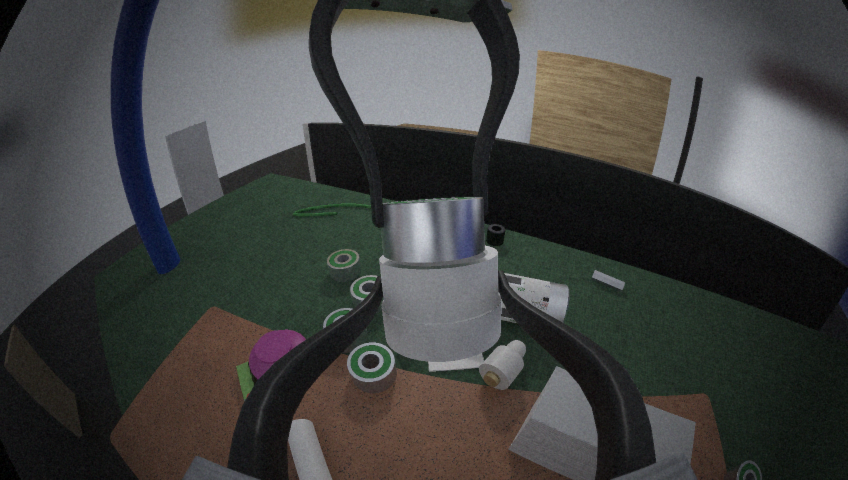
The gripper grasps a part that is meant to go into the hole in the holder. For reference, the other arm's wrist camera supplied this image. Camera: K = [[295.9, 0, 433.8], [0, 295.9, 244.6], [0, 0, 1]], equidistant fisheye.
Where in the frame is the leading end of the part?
[434, 250]

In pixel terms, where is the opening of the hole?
[438, 253]

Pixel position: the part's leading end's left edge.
[384, 253]

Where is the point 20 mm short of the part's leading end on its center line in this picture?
[431, 205]

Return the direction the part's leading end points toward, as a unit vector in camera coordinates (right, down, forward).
[0.06, 0.98, 0.18]

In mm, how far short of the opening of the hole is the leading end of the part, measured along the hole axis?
4.3 mm

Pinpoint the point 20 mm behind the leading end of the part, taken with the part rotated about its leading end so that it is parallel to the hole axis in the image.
[431, 205]

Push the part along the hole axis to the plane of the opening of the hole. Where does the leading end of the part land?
[434, 259]

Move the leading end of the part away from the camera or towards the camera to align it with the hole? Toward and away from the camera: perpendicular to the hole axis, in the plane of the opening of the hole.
Away

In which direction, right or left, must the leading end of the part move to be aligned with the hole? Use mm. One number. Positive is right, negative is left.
1.8

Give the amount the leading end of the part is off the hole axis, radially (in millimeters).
12.5 mm
